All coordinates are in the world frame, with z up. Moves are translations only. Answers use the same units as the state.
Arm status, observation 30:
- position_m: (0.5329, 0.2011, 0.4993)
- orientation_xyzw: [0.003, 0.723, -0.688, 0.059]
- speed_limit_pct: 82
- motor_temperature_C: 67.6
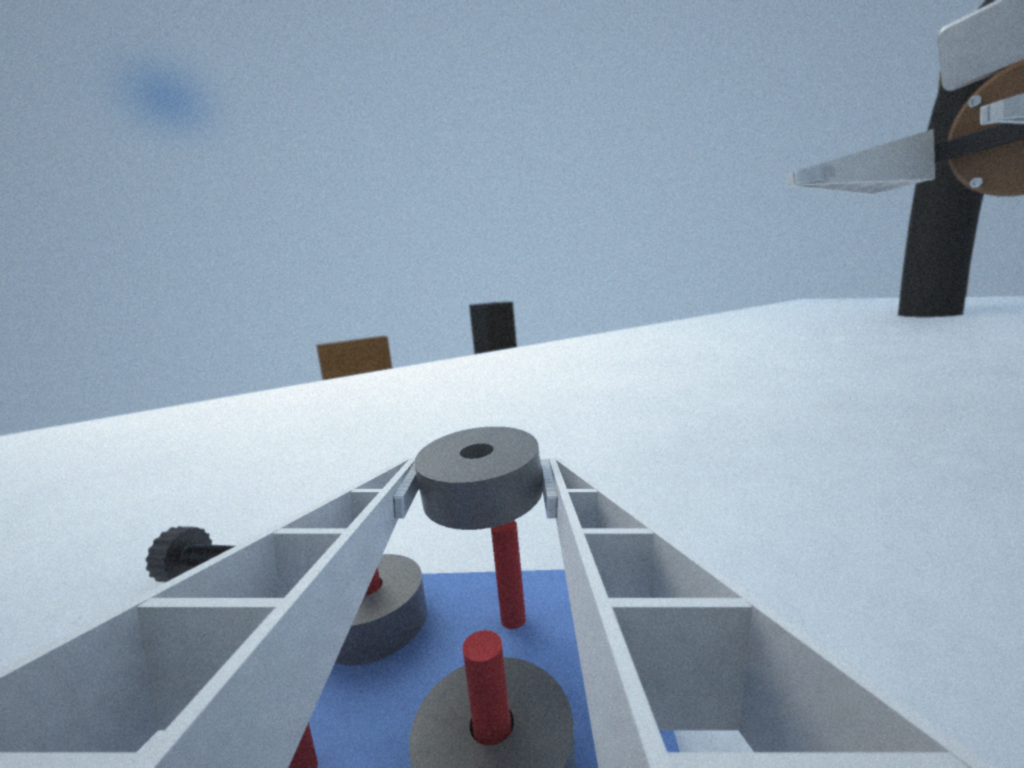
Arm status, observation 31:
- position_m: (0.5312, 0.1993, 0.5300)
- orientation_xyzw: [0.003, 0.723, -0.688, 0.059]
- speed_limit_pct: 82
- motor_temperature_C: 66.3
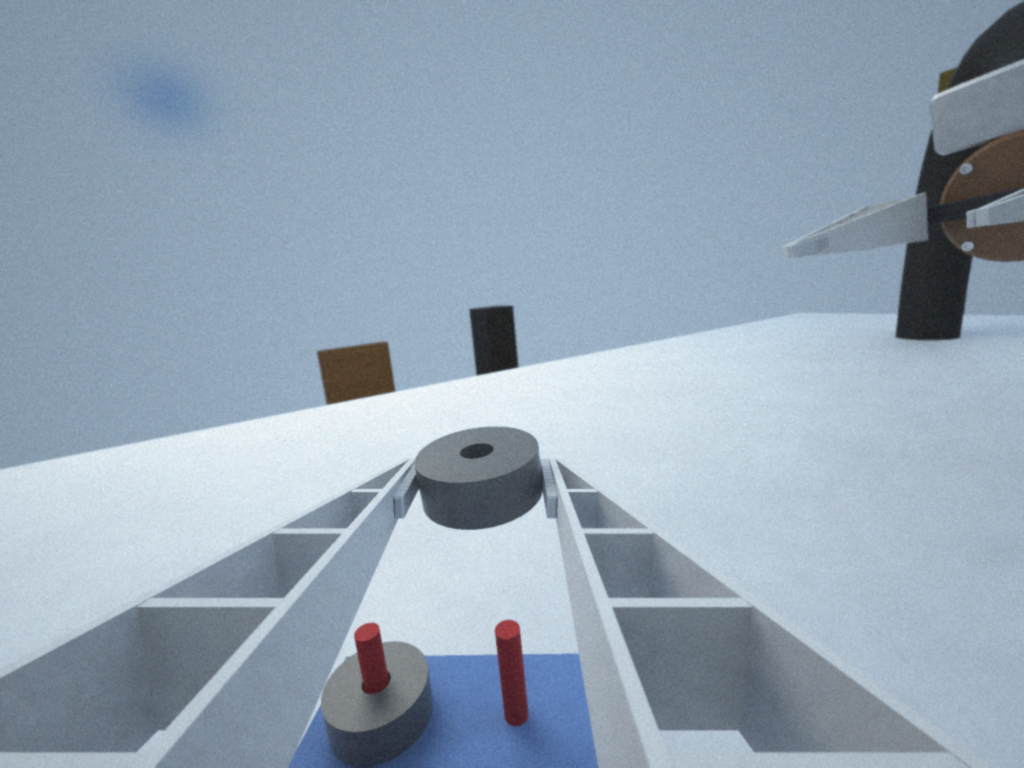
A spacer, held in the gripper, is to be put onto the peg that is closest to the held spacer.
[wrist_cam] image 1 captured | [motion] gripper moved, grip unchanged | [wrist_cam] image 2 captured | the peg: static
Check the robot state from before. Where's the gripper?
(0.5312, 0.1993, 0.5300)
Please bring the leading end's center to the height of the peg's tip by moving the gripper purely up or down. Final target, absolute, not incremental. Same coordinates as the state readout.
(0.5312, 0.1993, 0.4882)
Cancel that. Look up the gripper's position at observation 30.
(0.5329, 0.2011, 0.4993)
